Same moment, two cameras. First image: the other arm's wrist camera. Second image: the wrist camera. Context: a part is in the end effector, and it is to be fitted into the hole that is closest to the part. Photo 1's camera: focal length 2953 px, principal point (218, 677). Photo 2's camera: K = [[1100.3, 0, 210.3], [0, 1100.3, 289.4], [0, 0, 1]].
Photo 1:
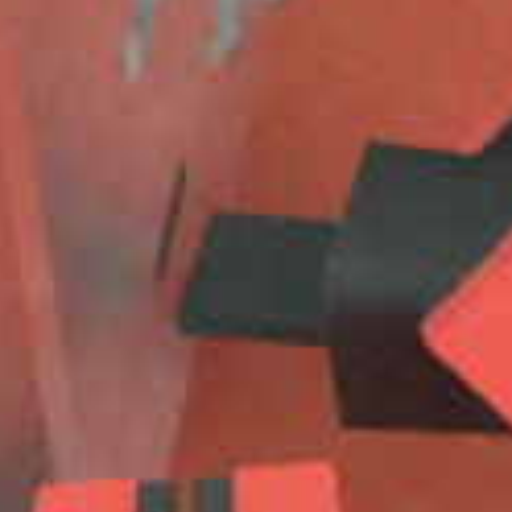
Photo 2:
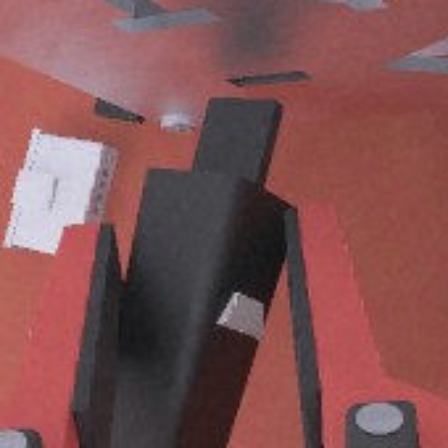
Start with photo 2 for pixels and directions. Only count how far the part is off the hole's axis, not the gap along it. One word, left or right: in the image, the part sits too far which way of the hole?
left
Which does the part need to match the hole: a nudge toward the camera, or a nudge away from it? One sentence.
It needs a nudge toward the camera.
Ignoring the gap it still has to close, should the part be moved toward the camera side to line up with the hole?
Yes
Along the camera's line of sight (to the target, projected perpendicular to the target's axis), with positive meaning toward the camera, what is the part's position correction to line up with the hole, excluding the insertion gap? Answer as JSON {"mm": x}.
{"mm": 3}
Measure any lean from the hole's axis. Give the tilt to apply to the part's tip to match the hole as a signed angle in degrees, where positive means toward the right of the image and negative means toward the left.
-7°
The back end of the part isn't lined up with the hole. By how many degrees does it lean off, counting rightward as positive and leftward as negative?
-7°
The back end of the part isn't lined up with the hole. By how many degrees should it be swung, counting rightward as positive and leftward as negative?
+7°
